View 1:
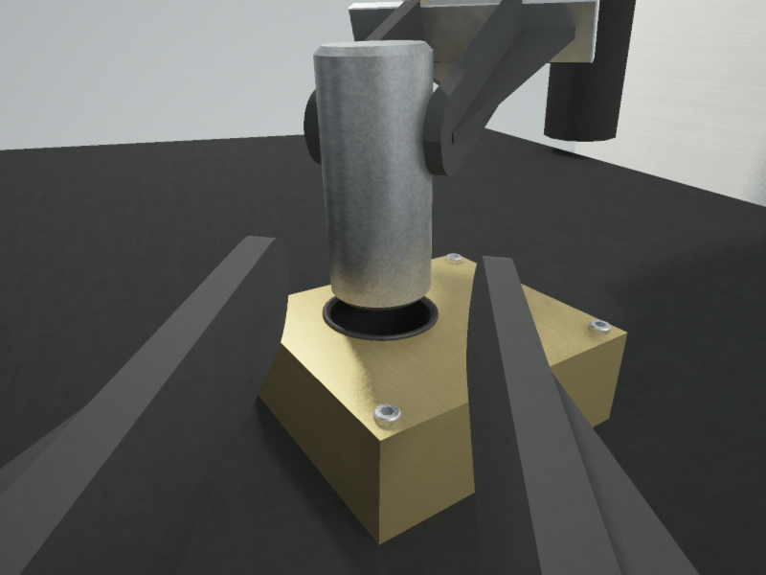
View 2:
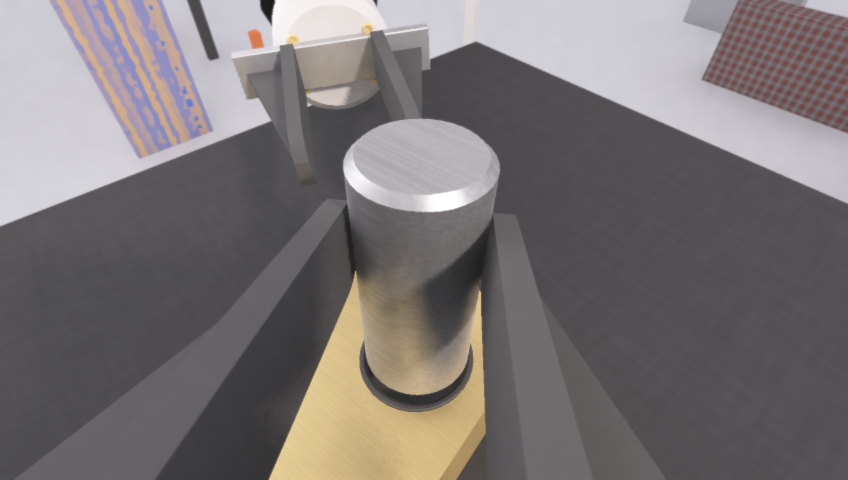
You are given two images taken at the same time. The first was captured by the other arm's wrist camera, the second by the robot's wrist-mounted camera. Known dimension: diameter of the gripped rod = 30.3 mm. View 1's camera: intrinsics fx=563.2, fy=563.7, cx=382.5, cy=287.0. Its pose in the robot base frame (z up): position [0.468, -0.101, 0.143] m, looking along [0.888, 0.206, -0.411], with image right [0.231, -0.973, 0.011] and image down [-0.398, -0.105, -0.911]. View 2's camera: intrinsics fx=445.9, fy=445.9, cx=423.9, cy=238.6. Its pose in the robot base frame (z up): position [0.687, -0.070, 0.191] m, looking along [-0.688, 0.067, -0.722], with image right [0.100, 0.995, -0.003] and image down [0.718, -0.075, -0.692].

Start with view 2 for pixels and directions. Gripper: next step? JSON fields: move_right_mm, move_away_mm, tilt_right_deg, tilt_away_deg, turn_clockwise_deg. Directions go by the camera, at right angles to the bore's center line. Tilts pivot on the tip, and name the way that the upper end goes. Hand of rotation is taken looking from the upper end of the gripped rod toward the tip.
{"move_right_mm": -0.3, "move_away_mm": 1.8, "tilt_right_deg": -2, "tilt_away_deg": -2, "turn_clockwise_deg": 0}
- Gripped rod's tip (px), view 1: (381, 289)
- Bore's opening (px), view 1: (380, 309)
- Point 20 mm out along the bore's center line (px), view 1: (380, 247)
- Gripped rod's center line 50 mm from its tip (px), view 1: (375, 120)
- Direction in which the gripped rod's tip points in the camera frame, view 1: [0.03, 0.90, 0.44]
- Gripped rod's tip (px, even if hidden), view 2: (417, 350)
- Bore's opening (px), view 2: (416, 354)
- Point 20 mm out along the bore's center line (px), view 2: (415, 317)
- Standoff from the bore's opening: 5.6 mm
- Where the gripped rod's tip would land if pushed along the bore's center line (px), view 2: (417, 359)
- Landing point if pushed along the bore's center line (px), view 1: (381, 306)
